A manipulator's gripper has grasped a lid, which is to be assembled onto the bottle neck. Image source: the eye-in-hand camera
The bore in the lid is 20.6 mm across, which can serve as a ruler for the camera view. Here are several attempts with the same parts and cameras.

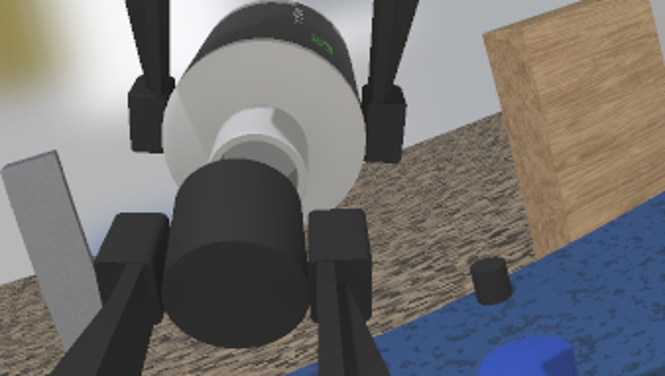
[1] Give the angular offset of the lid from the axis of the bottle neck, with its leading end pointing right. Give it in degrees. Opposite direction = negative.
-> -6
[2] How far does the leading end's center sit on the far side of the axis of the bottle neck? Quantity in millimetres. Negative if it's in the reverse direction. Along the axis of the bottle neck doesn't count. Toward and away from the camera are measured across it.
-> 1
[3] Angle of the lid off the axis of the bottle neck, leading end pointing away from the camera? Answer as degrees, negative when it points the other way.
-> -9
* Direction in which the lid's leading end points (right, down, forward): [-0.07, -0.40, 0.91]

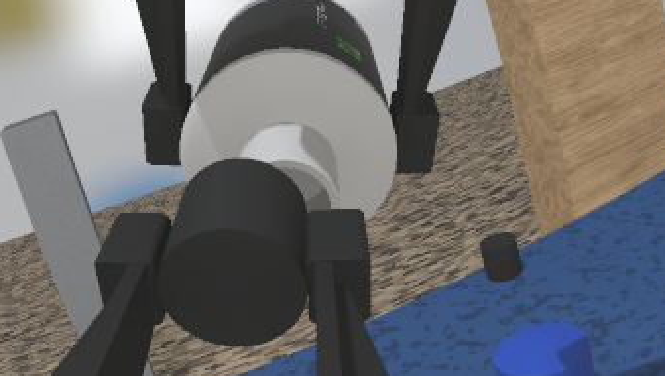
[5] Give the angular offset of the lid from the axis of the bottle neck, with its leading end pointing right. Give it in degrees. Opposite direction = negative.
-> 0
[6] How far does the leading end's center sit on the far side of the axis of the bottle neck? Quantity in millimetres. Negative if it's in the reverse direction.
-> 1
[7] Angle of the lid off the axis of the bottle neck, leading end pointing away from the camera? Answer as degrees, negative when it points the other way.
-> -2
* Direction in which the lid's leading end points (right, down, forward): [-0.01, -0.33, 0.95]

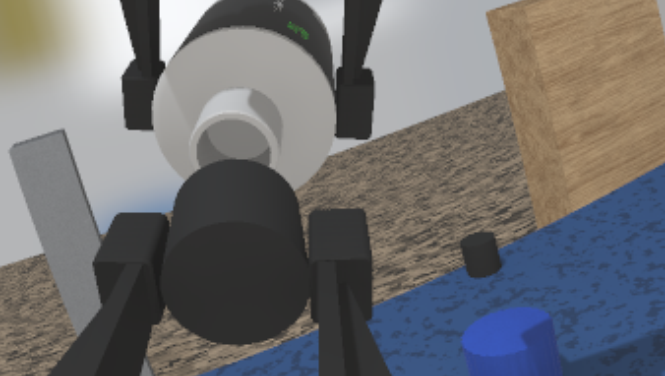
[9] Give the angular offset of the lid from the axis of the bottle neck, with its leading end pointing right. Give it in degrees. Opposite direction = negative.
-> -5
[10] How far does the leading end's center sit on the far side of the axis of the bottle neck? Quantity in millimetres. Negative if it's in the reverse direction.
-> -1
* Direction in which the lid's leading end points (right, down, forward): [-0.09, -0.27, 0.96]

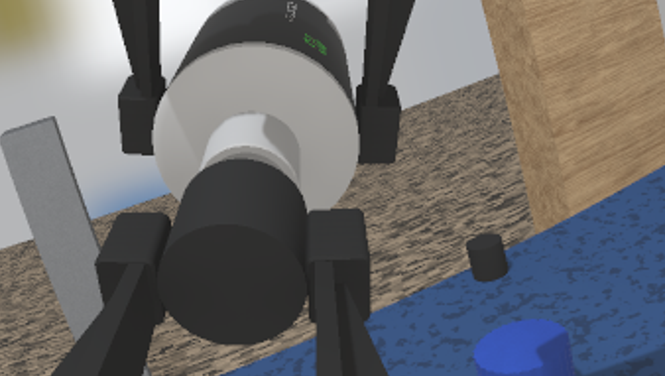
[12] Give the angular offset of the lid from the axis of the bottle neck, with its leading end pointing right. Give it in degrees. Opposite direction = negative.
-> 0
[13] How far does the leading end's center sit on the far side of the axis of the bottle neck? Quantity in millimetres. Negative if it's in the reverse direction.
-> 0
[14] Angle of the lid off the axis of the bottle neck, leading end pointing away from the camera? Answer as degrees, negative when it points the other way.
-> 0
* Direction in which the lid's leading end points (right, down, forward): [0.00, -0.29, 0.96]

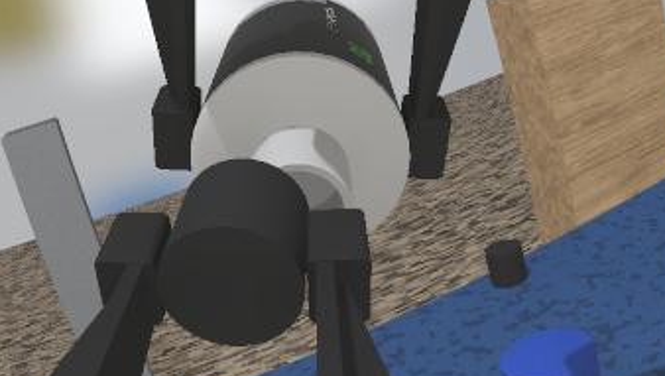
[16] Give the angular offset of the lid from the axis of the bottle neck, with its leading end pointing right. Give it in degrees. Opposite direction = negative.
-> 2
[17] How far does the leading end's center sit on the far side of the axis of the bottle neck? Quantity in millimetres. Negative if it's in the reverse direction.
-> 1
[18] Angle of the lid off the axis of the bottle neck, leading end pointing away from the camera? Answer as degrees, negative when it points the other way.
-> -1
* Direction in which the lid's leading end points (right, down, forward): [0.03, -0.31, 0.95]

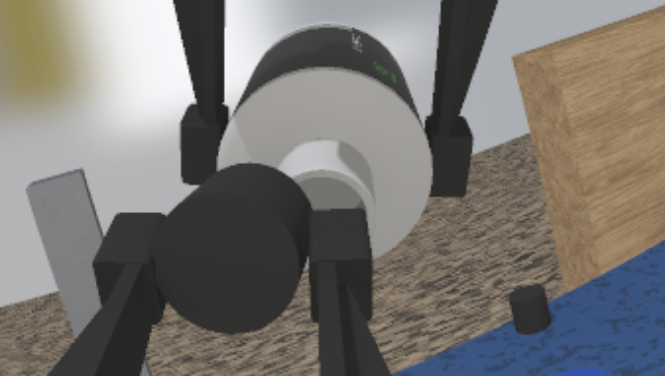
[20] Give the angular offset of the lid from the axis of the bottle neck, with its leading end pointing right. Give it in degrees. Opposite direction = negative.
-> 6
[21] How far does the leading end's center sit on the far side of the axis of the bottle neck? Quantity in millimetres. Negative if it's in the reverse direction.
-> 2
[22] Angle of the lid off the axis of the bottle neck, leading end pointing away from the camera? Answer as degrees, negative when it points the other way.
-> 8
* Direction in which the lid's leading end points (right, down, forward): [0.11, -0.05, 0.99]

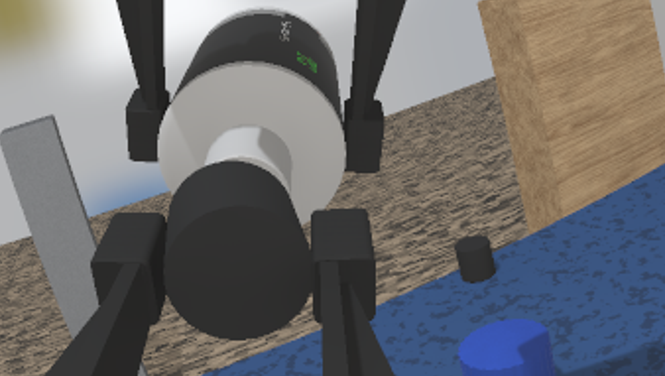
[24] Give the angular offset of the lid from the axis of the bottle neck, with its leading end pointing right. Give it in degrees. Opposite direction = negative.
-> -7
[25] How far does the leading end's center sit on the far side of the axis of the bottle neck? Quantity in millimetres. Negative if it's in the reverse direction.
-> -7
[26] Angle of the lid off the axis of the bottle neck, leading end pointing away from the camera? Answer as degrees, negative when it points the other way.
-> 10
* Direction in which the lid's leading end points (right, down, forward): [-0.16, -0.15, 0.98]

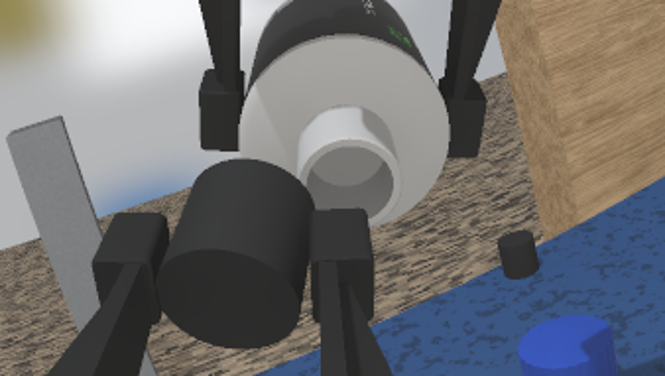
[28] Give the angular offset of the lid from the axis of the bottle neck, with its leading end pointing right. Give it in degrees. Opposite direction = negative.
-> 6
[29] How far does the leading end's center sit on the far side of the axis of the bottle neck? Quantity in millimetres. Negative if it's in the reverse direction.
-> 1
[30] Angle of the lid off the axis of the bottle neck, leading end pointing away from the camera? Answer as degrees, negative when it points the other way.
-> -11
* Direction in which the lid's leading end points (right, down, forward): [0.11, -0.46, 0.88]
